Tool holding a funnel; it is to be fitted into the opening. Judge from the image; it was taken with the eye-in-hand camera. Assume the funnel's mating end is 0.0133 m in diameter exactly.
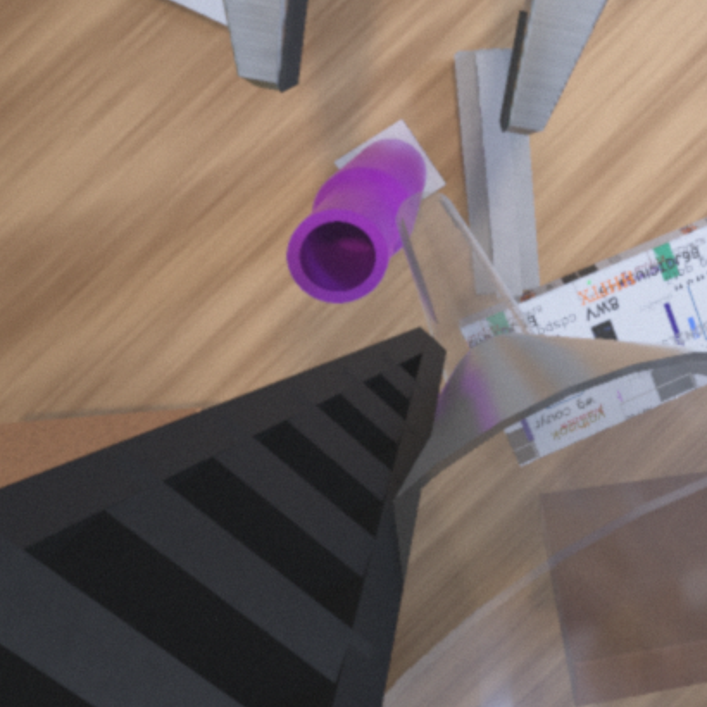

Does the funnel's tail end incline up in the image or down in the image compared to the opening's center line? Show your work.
Leading end at [425, 217]
50 mm back along its center line: [511, 399]
If it were straight, that would be at [406, 311]
The difference has a component of 105.7 px down in the image
At about 8.24 px/mm, that's 105.7 / 8.24 = 12.8 mm
Its tail end leans asin(12.8 / 50) = 15° that way, so its leading end points up in the image
Answer: down
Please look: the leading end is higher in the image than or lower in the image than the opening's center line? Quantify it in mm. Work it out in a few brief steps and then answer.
Leading end at [425, 217], opening at [338, 256]
Gap along the axis ≈ 15.6 mm
Pushed straight in, it lands at [429, 202]
Its miss has a component of 51.2 px up in the image
Scale that way ≈ 4.86 px/mm
Offset = 51.2 / 4.86 = 10.5 mm
Answer: higher, 10.5 mm
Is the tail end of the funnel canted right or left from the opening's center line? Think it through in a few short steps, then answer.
Leading end at [425, 217]
50 mm back along its center line: [511, 399]
If it were straight, that would be at [406, 311]
The difference has a component of 102.1 px right
At about 8.86 px/mm, that's 102.1 / 8.86 = 11.5 mm
Its tail end leans asin(11.5 / 50) = 13° that way, so its leading end points left
Answer: right
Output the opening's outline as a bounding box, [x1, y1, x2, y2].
[299, 221, 375, 291]
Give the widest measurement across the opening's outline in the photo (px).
76 px
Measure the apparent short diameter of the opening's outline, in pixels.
70 px
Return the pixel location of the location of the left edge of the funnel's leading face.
[395, 222]
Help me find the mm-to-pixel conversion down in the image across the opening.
4.9
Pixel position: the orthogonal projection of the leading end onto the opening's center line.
[323, 279]
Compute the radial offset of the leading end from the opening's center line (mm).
21.0 mm
